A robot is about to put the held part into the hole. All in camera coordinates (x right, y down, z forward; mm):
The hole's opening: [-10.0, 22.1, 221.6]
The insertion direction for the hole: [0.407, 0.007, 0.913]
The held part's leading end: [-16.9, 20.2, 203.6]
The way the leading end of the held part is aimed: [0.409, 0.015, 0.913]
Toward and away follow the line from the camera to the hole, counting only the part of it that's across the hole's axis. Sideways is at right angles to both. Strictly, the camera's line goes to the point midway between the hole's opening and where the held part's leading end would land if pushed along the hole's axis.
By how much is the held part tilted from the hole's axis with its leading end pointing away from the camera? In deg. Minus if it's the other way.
0
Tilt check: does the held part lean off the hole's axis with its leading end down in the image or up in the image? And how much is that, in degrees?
1° down
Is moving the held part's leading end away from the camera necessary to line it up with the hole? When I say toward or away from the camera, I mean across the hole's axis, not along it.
yes
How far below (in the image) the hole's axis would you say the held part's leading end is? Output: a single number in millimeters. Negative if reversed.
-2
